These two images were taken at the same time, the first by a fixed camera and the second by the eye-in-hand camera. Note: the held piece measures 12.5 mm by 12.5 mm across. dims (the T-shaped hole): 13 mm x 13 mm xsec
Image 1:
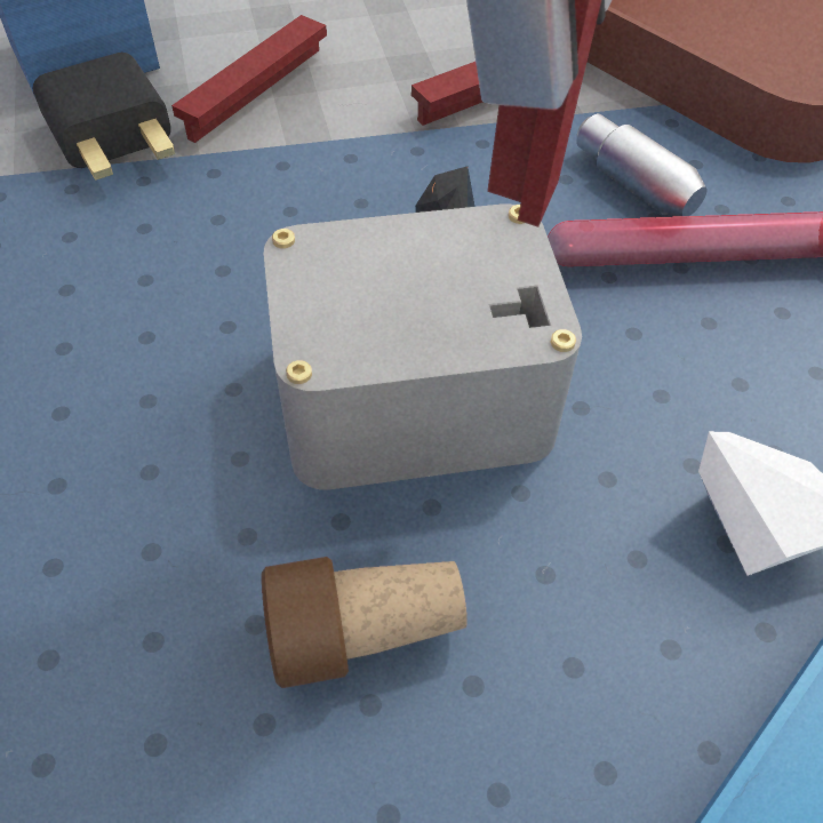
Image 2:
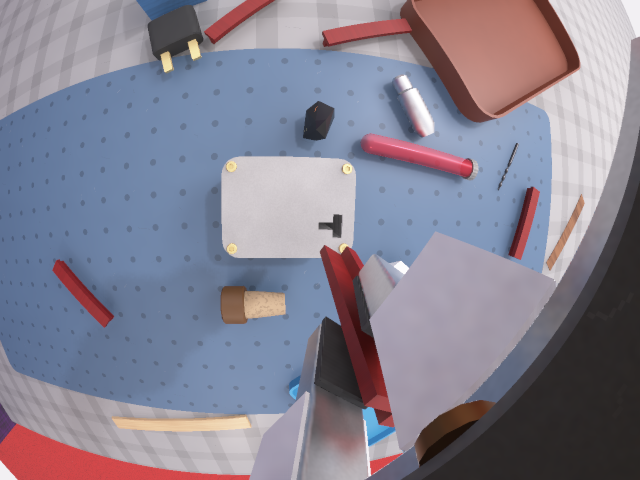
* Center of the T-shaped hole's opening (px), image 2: (330, 226)
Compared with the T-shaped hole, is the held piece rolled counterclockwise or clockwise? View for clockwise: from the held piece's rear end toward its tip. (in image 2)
Clockwise
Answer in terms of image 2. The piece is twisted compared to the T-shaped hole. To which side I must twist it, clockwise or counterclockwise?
Counterclockwise
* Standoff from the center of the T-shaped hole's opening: 42 mm
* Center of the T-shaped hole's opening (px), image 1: (517, 308)
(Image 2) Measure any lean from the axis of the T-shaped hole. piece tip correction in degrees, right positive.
-2
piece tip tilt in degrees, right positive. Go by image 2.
2
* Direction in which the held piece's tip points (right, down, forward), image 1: [-0.01, 0.44, 0.90]
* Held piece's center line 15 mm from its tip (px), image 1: (528, 141)
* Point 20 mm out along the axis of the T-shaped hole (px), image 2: (337, 231)
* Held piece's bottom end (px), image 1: (519, 194)
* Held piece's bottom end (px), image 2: (334, 255)
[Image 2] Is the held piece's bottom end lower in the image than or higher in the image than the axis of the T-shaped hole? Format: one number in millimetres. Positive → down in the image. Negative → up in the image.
7
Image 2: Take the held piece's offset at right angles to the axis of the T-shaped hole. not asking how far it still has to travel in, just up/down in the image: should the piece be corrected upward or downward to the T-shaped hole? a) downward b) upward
b
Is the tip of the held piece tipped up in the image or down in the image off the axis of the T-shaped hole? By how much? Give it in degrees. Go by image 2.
Up, 10°
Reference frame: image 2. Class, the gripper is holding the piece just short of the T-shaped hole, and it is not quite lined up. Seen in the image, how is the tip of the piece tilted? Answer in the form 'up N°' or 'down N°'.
up 10°
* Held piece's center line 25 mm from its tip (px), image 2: (346, 285)
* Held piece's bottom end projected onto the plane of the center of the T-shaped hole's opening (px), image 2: (319, 238)
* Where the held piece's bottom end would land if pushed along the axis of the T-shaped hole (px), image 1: (500, 331)
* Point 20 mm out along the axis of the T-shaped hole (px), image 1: (526, 248)
